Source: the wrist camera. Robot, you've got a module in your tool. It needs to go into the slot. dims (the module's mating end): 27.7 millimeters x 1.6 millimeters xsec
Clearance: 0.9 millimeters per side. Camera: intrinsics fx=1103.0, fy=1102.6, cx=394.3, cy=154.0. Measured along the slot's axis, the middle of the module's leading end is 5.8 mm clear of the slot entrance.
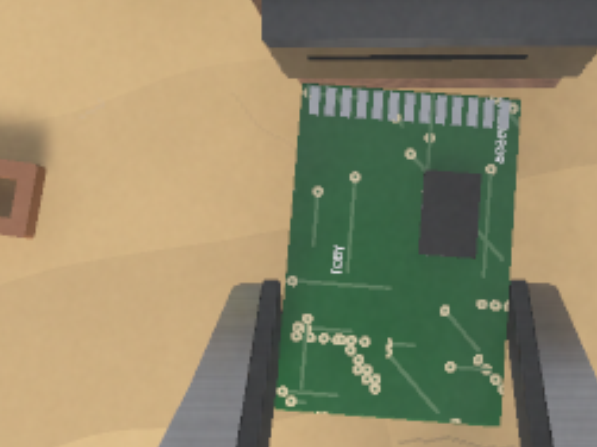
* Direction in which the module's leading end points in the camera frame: [0.08, -0.99, 0.11]
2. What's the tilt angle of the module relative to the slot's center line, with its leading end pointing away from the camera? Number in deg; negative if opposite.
0
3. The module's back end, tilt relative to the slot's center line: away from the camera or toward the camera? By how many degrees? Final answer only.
0 degrees
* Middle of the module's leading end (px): (411, 91)
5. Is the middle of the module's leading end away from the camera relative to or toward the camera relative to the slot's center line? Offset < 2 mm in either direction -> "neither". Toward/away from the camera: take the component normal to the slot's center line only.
Toward
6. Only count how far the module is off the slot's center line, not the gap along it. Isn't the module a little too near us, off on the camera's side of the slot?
Yes
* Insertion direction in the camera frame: [0.00, -0.99, 0.12]
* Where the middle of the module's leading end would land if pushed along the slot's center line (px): (411, 46)
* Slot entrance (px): (417, 57)
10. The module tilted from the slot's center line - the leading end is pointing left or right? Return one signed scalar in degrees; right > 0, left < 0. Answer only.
4
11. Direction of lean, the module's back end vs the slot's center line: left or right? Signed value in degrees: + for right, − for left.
-4
